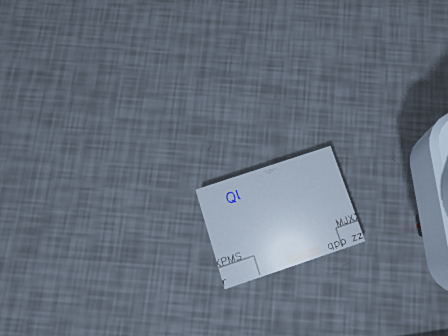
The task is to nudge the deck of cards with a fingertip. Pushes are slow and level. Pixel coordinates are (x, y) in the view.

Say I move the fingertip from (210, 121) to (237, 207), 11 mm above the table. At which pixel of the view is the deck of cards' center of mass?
(279, 216)

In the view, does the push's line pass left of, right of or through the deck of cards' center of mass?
Left of it

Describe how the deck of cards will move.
It slides, and turns counterclockwise by about 20° (seen from above).
